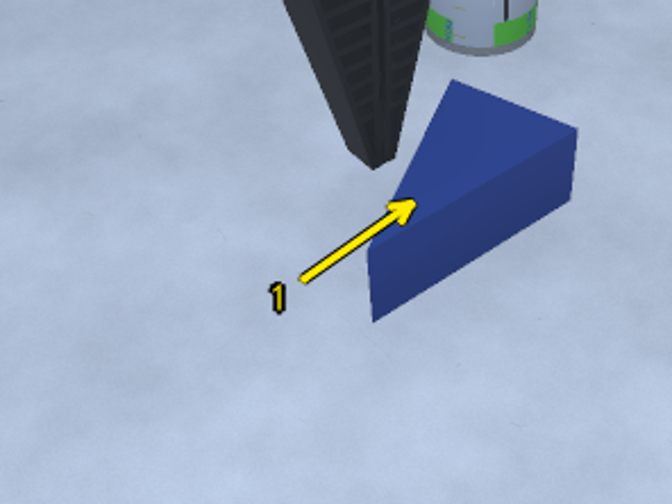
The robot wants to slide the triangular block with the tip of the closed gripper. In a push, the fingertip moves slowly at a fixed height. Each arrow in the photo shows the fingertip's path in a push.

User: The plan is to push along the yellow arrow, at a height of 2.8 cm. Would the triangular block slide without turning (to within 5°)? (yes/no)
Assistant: no
